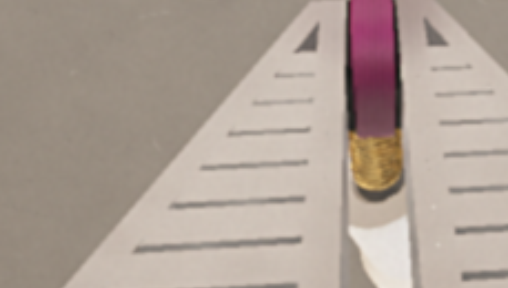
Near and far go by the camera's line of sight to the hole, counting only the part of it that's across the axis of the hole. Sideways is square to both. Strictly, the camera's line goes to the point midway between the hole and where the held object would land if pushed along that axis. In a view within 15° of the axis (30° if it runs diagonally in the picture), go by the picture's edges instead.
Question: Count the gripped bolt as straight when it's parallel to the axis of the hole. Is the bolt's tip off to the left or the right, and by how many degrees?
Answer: The left, 18.8°
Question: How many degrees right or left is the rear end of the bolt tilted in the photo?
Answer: 18.8° right.
